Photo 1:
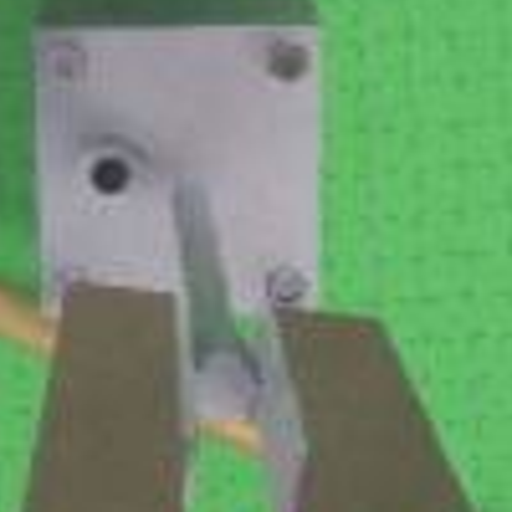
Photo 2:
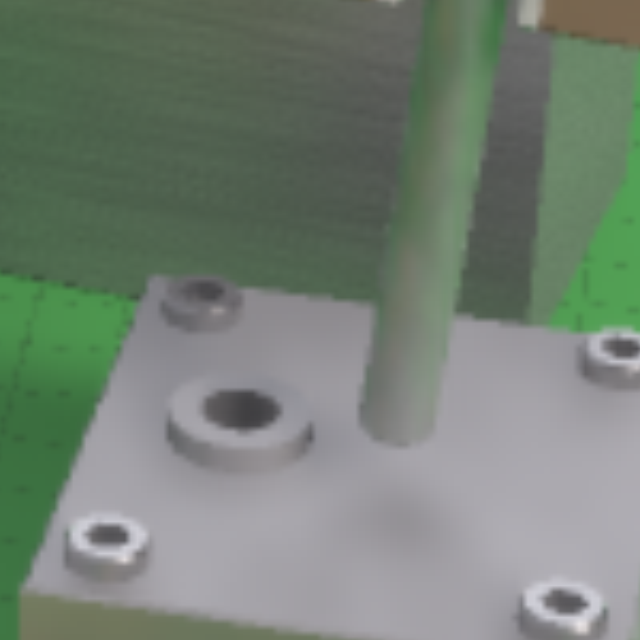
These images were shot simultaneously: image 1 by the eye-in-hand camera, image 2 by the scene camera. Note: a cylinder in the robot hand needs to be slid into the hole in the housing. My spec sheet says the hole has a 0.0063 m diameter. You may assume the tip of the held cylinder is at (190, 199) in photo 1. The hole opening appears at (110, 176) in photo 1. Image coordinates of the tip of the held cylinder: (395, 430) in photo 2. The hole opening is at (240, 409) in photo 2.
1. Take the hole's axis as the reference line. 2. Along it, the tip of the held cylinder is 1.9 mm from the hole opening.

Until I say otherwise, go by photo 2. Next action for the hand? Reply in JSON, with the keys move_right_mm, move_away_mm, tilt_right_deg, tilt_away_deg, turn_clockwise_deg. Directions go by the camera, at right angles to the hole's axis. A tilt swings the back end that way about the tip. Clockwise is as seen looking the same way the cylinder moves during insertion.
{"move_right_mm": -12.1, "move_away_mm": 4.6, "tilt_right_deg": -4, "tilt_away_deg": 1, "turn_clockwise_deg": 0}

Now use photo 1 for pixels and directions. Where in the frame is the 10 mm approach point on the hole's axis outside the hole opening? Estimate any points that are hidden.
(106, 205)

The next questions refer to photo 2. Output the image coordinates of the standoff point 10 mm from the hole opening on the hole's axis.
(247, 300)

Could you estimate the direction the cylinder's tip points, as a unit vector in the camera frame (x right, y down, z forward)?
[-0.09, 0.84, 0.54]

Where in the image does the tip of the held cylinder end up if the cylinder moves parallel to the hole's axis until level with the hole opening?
(393, 451)

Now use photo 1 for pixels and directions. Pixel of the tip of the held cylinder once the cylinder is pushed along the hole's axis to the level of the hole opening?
(190, 193)
